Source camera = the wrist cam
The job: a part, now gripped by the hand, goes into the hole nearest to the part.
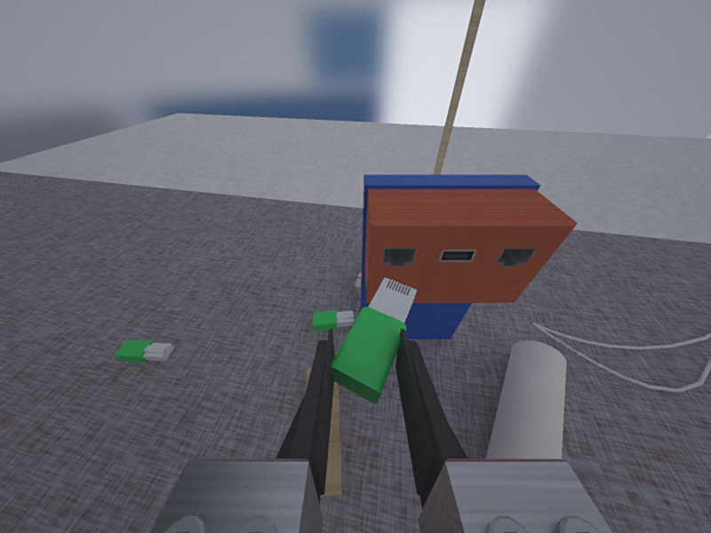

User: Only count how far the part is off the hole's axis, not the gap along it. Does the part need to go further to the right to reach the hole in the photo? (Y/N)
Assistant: Y
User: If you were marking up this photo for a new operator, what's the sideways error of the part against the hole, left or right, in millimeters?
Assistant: Left, 2 mm
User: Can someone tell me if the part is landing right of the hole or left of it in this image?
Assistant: It's landing left of it.
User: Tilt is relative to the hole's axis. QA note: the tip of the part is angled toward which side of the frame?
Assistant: Right
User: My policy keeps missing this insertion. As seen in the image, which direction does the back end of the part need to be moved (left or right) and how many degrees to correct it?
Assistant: Right, 26 degrees
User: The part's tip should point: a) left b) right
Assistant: a
